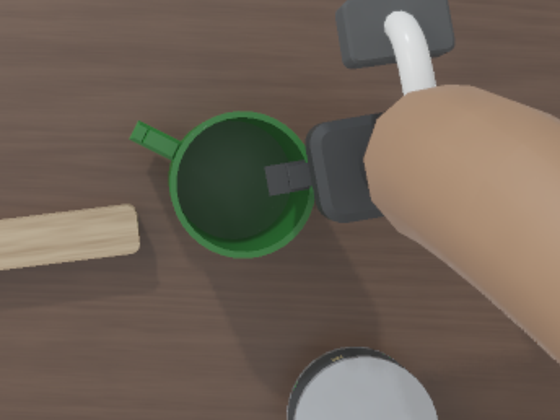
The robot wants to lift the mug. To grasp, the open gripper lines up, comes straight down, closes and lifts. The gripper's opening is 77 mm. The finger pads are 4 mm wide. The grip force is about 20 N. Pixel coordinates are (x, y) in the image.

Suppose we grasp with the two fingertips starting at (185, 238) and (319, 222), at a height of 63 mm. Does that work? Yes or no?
No
